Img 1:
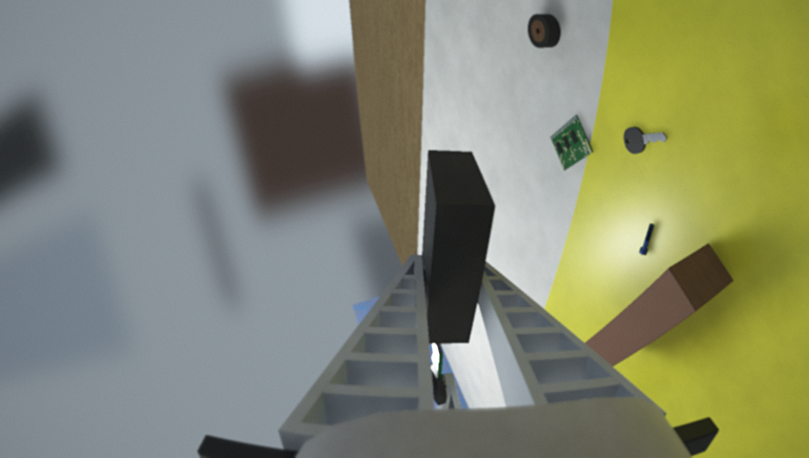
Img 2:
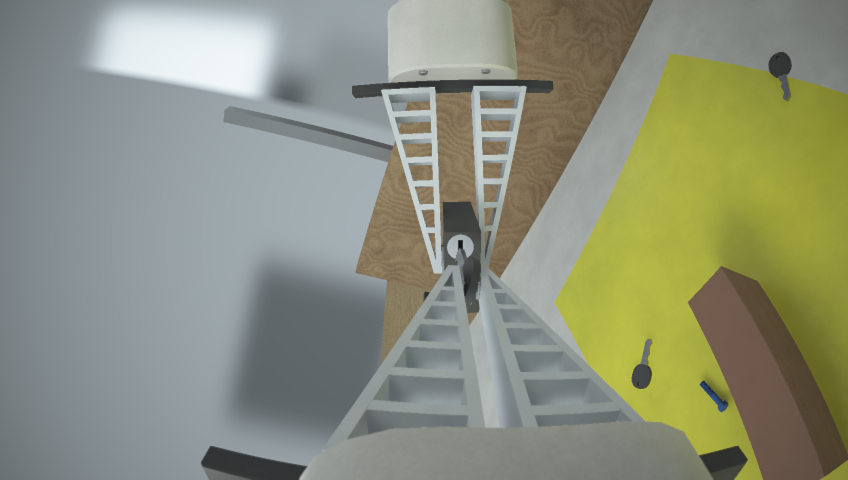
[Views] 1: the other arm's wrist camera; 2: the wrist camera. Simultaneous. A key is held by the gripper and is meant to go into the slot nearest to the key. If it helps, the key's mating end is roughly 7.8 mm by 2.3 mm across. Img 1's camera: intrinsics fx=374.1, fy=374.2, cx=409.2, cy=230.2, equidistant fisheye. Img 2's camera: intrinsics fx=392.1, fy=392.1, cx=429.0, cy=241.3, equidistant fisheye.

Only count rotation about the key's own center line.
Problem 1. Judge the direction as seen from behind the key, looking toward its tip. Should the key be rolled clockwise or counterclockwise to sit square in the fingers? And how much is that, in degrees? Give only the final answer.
Counterclockwise, 14 degrees
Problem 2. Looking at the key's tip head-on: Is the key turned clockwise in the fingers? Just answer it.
No
